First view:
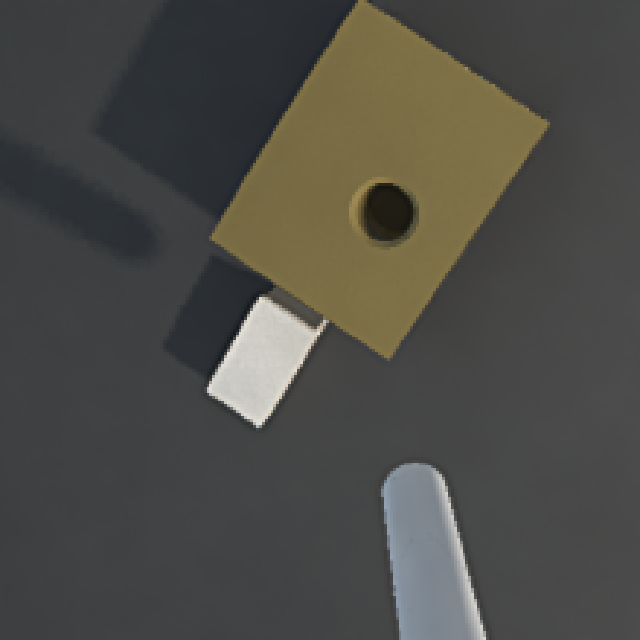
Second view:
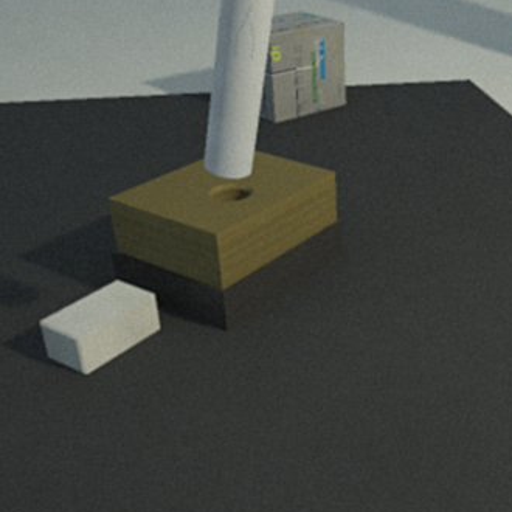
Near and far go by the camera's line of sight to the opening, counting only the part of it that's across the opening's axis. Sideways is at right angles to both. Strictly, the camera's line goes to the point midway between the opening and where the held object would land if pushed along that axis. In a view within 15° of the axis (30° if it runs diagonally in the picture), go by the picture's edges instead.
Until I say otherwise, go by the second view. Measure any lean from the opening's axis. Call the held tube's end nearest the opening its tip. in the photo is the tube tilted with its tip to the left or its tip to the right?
left
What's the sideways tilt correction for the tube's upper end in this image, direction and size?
Left, 10.9°
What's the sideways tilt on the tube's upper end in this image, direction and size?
Right, 10.9°
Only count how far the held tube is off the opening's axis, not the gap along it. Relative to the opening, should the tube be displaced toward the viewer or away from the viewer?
Away from the viewer
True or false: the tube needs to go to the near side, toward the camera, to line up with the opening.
False
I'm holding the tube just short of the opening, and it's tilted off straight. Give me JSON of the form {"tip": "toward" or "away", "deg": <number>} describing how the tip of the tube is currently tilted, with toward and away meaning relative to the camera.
{"tip": "away", "deg": 5.4}
